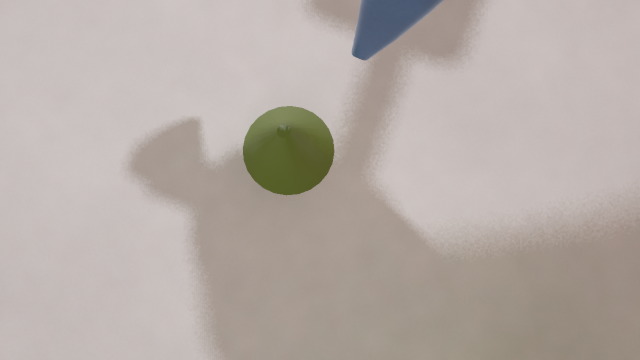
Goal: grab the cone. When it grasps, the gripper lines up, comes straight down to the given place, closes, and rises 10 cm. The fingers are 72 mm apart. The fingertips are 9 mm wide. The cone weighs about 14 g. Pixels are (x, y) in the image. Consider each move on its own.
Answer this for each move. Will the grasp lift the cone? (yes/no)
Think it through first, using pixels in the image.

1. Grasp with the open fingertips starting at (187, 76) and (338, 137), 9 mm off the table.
Way in: clear.
The fingers overlap it by 13 mm from their tips.
They meet a corner or a slope.
That's too steep for friction to hold.
Answer: no

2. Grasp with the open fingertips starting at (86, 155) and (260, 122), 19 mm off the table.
Way in: a finger hits the cone at (271, 126).
Answer: no
